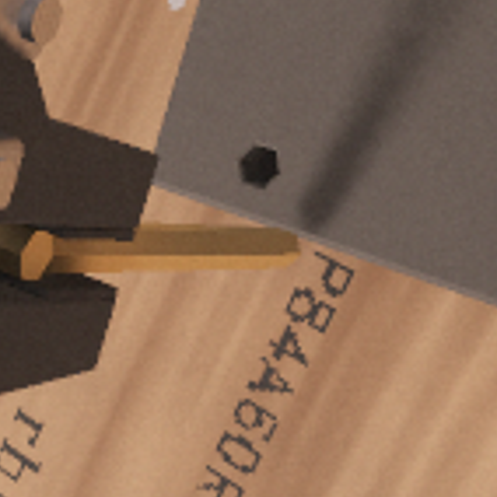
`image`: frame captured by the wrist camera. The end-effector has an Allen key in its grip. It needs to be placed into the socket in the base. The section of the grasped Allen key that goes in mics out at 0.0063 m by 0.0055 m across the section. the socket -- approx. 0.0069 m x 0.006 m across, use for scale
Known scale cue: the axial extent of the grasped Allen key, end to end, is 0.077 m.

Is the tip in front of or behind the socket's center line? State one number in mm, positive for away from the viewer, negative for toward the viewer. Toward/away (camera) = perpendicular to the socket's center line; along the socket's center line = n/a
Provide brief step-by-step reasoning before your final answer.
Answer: Tip at [283, 247], socket at [259, 165]
Gap along the axis ≈ 4.9 mm
Pushed straight in, it lands at [295, 248]
Its miss has a component of 44.2 px toward the viewer
Scale that way ≈ 5.96 px/mm
Offset = 44.2 / 5.96 = 7.4 mm
Answer: -7.4

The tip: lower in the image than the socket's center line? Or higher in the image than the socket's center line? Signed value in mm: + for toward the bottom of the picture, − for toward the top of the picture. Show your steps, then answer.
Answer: Tip at [283, 247], socket at [259, 165]
Gap along the axis ≈ 4.9 mm
Pushed straight in, it lands at [295, 248]
Its miss has a component of 79.2 px toward the bottom of the picture
Scale that way ≈ 6.33 px/mm
Offset = 79.2 / 6.33 = 12.5 mm
Answer: +12.5

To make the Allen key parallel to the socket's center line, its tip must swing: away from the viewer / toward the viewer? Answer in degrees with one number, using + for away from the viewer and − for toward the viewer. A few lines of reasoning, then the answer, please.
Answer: If it were straight, the Allen key would be seen about 22° from end-on
It's seen about 23° from end-on
Its tail end leans 23 - 22 = 1° away from the viewer, so its tip points toward the viewer
Answer: +1

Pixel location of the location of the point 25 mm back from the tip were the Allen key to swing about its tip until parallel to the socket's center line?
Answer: [214, 246]

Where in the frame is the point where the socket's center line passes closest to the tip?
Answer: [246, 163]
